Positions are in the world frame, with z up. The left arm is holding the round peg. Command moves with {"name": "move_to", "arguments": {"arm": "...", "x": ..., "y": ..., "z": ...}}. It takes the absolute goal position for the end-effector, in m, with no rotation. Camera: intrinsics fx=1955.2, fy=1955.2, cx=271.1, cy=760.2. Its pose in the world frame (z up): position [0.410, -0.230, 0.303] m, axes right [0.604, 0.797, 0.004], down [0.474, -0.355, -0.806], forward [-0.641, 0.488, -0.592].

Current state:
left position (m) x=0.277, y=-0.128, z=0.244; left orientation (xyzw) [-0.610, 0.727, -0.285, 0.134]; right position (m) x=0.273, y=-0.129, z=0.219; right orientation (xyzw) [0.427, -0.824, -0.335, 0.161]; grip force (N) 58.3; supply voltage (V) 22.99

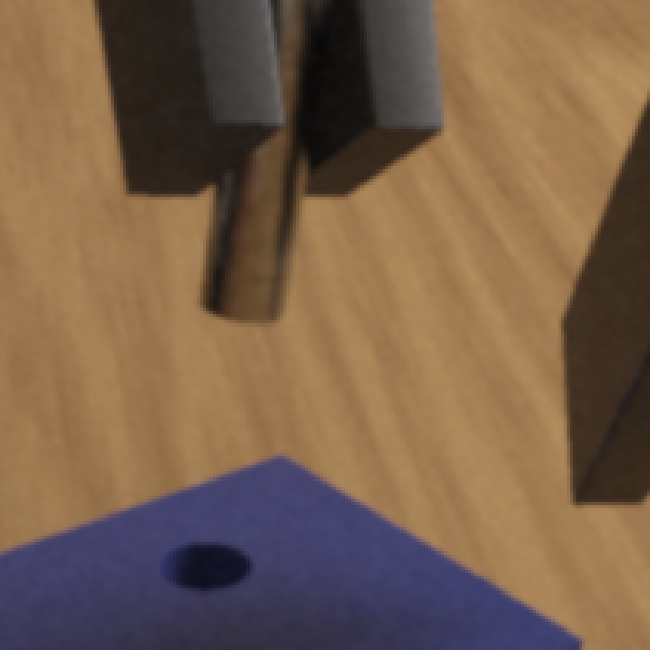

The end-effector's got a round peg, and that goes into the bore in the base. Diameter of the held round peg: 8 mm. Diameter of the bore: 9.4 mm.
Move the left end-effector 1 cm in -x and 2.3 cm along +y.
{"name": "move_to", "arguments": {"arm": "left", "x": 0.267, "y": -0.105, "z": 0.244}}
